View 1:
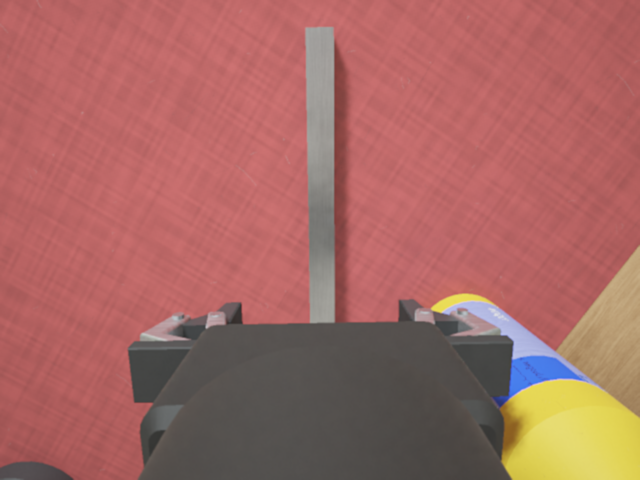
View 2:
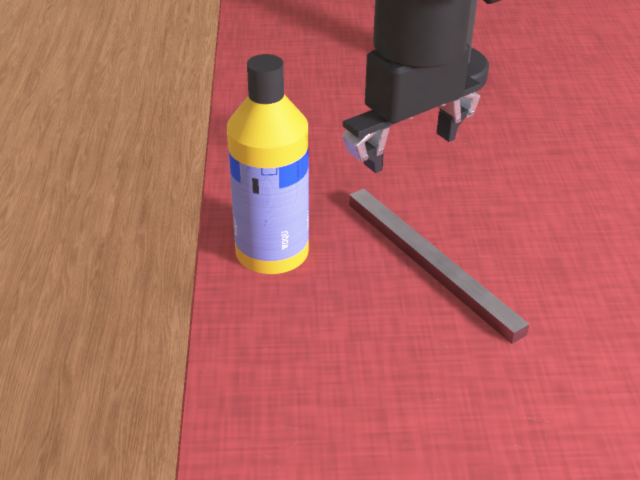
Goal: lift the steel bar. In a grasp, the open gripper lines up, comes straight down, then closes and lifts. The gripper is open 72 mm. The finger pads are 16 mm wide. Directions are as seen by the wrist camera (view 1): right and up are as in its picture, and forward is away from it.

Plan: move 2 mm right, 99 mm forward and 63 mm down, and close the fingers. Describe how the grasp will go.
The fingers miss it, and close on air.

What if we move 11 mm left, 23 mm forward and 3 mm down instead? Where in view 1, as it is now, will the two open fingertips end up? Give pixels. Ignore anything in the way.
(230, 316) and (368, 313)

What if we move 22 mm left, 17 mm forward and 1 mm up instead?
(206, 310) and (348, 308)

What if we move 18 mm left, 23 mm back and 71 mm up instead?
(186, 154) and (365, 151)

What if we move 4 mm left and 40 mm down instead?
(233, 405) and (389, 403)
